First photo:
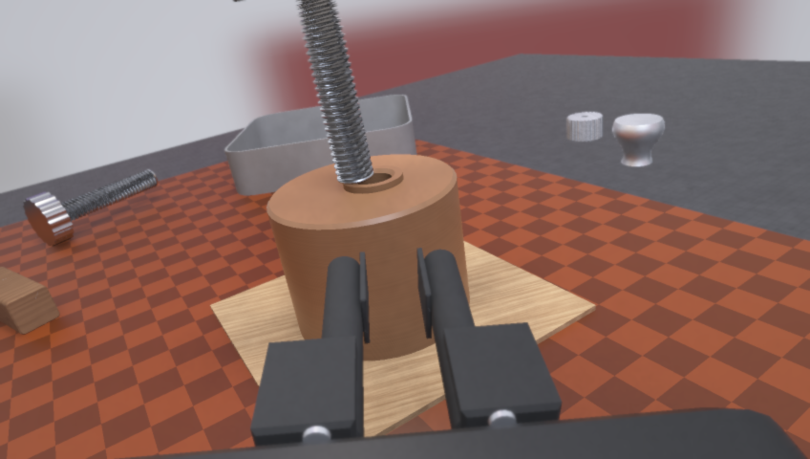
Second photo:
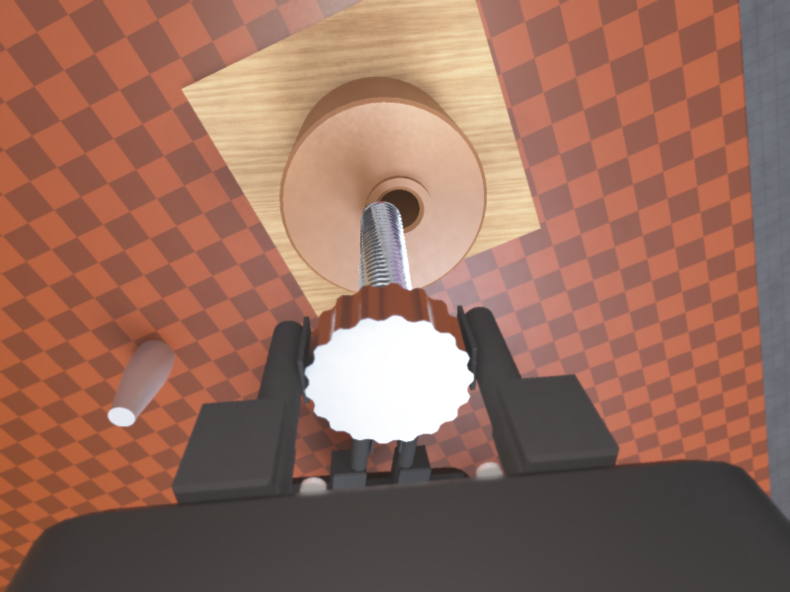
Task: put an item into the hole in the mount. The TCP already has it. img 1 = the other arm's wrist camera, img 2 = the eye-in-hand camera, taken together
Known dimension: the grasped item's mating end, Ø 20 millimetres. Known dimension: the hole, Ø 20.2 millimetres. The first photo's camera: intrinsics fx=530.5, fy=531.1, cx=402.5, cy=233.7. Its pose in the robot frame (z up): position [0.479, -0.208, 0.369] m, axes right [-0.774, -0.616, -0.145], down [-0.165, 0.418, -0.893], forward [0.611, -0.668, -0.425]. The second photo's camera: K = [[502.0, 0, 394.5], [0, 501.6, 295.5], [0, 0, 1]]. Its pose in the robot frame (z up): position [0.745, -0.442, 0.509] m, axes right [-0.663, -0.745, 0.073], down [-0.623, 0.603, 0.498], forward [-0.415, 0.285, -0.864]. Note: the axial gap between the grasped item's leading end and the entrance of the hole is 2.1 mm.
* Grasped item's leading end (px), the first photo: (355, 177)
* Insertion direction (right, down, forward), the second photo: [-0.07, -0.50, 0.86]
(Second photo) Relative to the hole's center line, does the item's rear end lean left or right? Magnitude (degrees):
Left, 2°
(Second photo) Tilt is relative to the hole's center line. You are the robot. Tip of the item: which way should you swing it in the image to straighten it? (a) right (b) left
b
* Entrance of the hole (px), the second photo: (399, 211)
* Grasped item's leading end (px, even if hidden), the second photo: (381, 219)
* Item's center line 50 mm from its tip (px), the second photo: (383, 270)
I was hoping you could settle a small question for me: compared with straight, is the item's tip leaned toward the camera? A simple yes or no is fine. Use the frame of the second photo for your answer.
Yes
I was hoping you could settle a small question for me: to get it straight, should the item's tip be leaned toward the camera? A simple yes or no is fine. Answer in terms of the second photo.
No
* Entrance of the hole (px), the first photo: (372, 176)
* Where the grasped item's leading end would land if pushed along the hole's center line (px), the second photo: (381, 217)
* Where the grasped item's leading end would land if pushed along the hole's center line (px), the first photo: (356, 181)
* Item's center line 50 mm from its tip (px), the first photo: (334, 80)
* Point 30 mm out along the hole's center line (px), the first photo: (362, 120)
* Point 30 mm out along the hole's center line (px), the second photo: (404, 235)
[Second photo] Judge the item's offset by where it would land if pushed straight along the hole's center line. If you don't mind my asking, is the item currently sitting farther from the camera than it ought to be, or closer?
farther
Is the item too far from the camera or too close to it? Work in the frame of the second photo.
Too far from the camera, by 1.7 mm.
